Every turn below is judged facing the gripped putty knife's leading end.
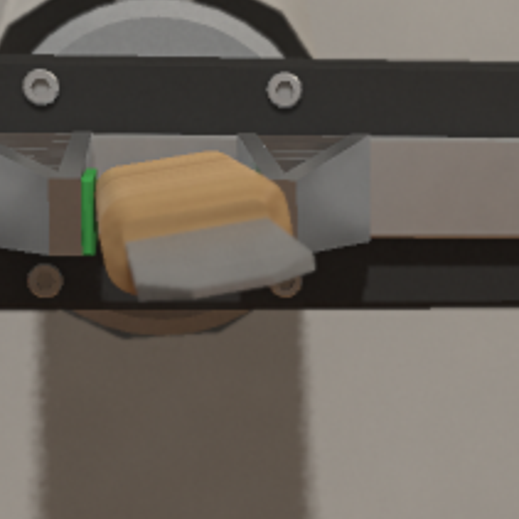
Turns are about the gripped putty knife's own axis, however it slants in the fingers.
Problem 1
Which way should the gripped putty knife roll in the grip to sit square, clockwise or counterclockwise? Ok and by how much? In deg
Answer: clockwise, 10°
